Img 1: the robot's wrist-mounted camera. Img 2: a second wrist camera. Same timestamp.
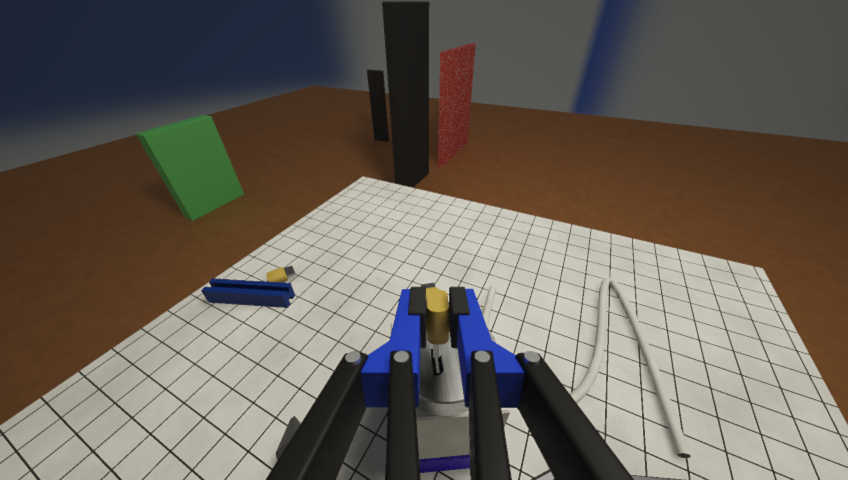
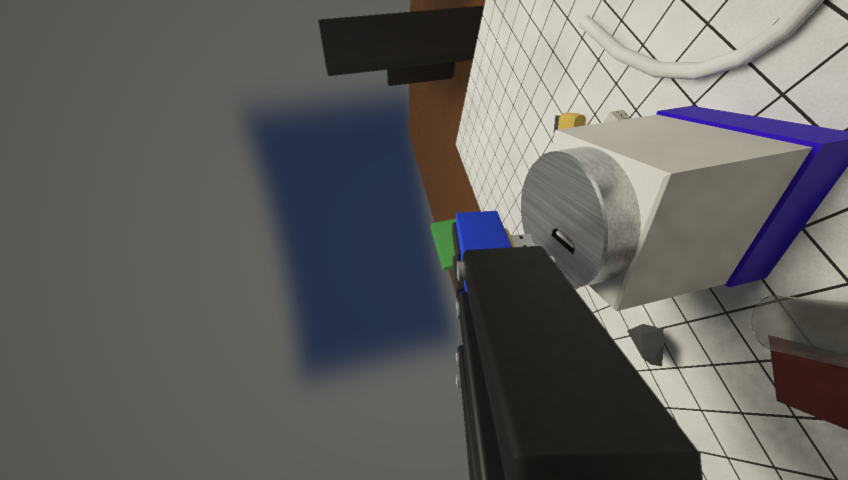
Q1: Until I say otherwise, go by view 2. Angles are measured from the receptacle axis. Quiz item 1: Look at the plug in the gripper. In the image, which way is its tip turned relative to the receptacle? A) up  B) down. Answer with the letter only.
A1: B

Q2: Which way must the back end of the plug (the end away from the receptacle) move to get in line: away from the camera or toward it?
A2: Toward it

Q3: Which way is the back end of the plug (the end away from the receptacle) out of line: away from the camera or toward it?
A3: Away from the camera

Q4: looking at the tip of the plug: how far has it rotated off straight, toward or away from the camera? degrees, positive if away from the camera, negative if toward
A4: -10°
